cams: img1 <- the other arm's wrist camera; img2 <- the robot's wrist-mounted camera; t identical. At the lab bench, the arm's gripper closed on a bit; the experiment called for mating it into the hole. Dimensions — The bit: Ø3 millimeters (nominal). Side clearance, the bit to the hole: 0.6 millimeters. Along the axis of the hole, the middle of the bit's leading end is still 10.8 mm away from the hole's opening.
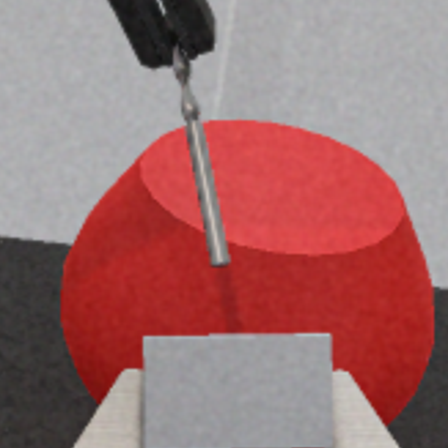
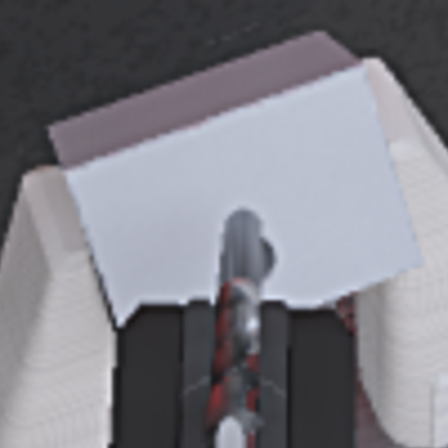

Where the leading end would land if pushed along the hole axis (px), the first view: [222, 336]
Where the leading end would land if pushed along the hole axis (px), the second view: [218, 190]
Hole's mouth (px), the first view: [228, 335]
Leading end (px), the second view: [243, 227]
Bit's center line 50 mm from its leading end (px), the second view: [231, 434]
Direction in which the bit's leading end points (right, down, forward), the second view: [0.00, -0.10, 0.99]
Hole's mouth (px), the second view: [250, 260]
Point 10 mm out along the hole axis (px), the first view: [227, 266]
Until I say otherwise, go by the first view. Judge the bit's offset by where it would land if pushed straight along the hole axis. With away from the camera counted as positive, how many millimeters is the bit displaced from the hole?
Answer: 7 mm
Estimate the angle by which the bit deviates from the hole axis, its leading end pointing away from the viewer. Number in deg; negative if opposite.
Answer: -8
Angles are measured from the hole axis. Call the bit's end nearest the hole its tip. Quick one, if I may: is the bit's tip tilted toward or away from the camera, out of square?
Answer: Toward
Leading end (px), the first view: [221, 265]
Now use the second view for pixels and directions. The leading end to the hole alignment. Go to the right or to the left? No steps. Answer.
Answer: Right
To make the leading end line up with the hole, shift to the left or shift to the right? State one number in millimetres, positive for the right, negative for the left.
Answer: 3
